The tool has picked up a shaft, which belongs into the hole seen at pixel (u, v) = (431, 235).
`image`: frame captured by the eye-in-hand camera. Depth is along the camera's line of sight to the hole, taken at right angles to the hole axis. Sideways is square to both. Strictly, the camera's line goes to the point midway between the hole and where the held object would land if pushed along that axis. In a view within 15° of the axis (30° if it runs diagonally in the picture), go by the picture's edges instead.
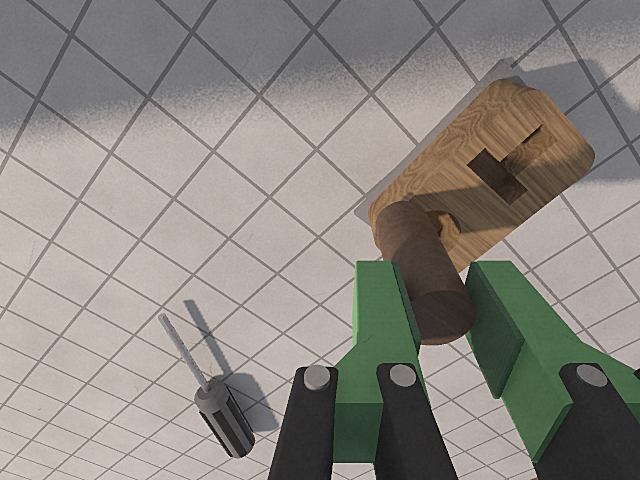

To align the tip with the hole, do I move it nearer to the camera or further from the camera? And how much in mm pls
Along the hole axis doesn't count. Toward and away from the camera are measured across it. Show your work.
Tip at (401, 224), hole at (431, 235)
Gap along the axis ≈ 2.8 mm
Pushed straight in, it lands at (400, 220)
Its miss has a component of 26.0 px nearer to the camera
Scale that way ≈ 2.13 px/mm
Offset = 26.0 / 2.13 = 12.2 mm
Answer: Further, 12.2 mm
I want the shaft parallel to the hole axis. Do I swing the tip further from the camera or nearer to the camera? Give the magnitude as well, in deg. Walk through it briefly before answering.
If it were straight, the shaft would be seen about 32° from end-on
It's seen about 32° from end-on
Its rear end leans 32 - 32 = 0°
Answer: 0°
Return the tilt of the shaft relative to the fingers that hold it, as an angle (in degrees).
0°
